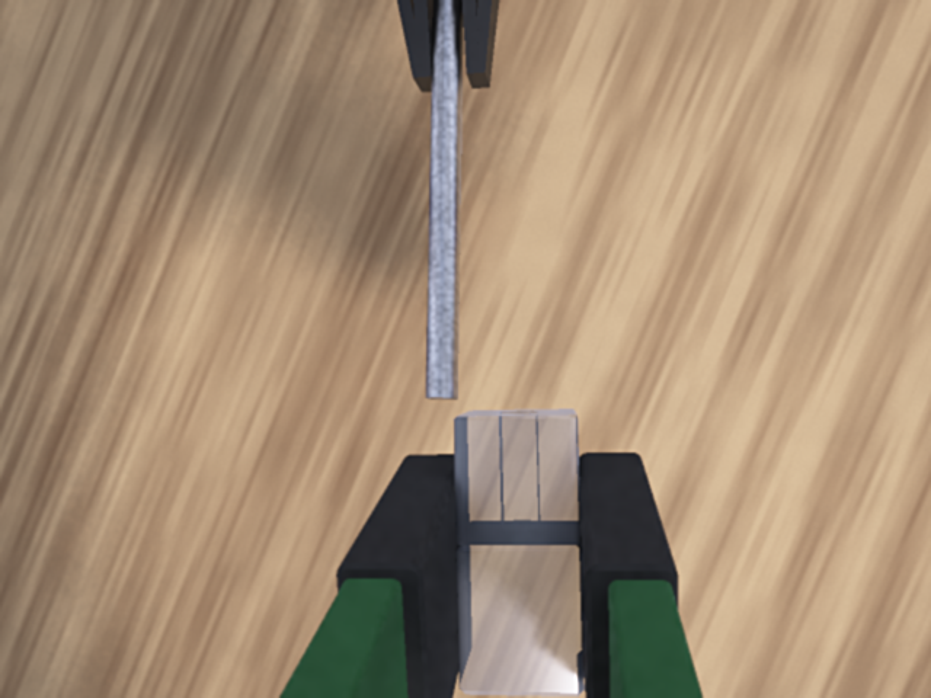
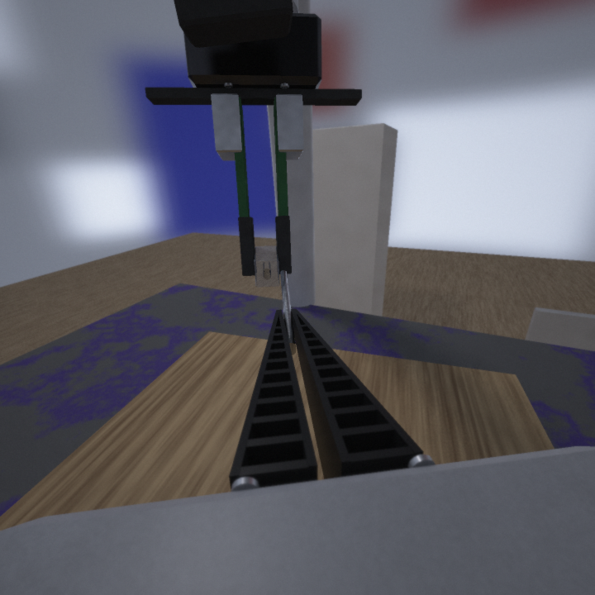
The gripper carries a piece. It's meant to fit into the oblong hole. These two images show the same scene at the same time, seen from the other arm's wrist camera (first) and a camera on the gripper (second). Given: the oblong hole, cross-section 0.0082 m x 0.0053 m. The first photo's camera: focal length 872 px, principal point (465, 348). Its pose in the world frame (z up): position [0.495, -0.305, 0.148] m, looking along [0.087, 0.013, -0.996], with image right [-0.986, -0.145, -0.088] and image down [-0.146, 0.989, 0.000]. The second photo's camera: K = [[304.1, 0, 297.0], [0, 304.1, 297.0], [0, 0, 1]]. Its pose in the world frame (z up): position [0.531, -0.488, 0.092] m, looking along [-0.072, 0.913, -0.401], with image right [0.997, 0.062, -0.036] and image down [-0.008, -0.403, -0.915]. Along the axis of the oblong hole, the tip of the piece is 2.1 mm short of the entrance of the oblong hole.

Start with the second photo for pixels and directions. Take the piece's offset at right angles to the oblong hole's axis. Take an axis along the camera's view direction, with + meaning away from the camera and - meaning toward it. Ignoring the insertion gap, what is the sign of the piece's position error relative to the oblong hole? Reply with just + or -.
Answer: +

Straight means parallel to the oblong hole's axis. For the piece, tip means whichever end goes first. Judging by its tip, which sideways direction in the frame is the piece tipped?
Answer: Right

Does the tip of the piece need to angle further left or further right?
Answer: Further left

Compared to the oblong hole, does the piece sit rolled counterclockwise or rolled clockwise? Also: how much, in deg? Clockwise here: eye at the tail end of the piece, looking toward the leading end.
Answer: 0°

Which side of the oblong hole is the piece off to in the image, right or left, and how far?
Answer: Right, 11 mm

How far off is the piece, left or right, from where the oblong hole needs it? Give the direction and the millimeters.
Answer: 11 mm right

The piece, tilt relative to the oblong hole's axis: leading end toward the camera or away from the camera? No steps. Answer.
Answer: Toward

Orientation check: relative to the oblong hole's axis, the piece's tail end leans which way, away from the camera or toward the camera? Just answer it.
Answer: Away

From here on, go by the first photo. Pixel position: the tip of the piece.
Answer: (441, 398)

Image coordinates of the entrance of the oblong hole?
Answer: (518, 412)

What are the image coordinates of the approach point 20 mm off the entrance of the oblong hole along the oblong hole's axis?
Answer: (515, 270)

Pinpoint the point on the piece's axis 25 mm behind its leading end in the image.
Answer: (444, 227)

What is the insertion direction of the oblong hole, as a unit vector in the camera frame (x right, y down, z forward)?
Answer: [0.02, 1.00, -0.03]

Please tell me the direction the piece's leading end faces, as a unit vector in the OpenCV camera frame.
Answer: [-0.01, 0.99, -0.11]

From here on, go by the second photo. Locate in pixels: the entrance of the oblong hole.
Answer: (267, 274)

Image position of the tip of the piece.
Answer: (283, 275)

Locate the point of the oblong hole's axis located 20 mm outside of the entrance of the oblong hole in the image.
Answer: (267, 285)

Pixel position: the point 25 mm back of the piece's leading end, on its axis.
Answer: (285, 293)

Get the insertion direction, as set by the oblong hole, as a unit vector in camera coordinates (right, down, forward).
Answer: [-0.11, -0.42, 0.90]

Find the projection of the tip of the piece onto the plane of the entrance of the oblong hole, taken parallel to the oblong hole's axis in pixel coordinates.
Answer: (283, 273)

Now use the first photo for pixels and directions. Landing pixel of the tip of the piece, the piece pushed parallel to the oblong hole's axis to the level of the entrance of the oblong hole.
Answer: (442, 413)

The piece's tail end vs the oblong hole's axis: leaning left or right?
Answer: Right

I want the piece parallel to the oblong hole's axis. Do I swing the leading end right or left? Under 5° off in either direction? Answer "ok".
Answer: ok
